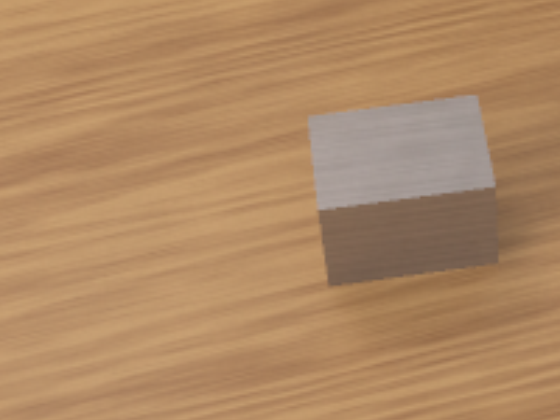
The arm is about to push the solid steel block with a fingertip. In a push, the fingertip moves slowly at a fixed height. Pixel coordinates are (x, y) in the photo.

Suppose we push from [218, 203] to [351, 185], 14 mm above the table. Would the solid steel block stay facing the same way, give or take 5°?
Yes
